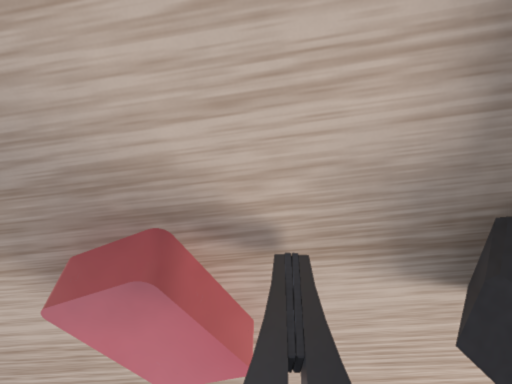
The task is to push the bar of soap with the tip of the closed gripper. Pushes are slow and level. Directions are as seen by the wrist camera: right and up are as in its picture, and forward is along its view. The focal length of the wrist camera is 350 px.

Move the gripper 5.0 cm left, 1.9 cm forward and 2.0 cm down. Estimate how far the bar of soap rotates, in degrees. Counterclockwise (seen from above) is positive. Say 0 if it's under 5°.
12
